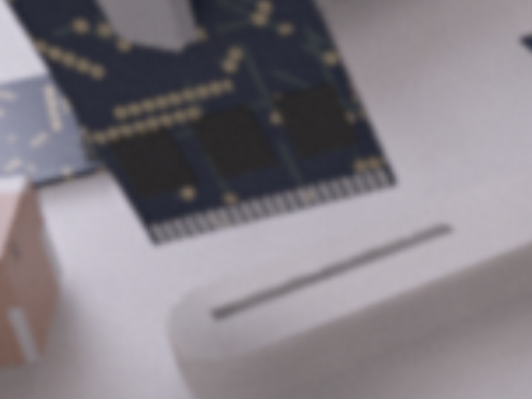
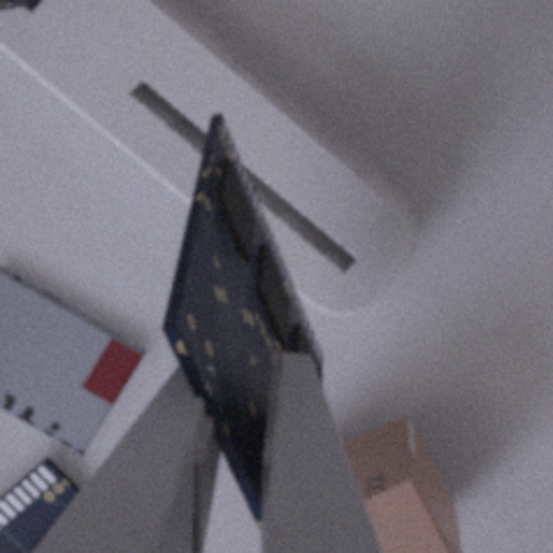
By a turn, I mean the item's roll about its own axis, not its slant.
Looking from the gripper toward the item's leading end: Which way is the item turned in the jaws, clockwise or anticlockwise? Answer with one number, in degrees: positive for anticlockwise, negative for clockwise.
21.4

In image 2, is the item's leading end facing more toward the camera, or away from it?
Away
